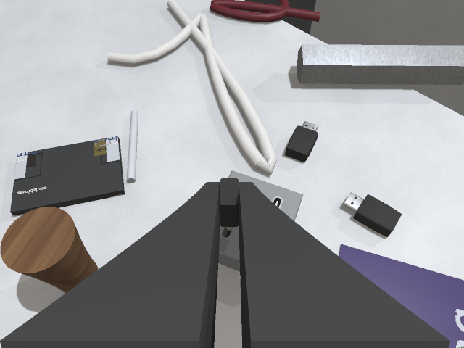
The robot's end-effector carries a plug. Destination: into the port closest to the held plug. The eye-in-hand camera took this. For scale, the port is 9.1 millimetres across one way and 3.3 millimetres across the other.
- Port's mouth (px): (228, 228)
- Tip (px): (229, 221)
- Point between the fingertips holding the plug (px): (229, 201)
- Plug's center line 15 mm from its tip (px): (229, 203)
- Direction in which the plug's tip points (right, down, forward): [0.00, 0.56, 0.83]
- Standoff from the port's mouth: 4.2 mm
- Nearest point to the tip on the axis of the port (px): (228, 223)
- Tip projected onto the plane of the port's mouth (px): (229, 225)

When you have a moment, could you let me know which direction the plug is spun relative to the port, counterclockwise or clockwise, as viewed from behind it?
Counterclockwise

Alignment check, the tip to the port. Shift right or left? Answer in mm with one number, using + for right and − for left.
-0.5

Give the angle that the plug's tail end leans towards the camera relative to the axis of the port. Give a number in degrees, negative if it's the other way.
0.0

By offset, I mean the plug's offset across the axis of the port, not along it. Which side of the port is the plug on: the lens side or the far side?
the far side

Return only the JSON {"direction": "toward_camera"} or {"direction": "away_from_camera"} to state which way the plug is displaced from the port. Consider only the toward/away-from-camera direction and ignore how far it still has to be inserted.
{"direction": "away_from_camera"}

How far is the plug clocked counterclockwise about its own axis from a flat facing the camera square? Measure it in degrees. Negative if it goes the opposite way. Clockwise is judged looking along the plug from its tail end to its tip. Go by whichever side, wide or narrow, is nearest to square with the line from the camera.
-0.8
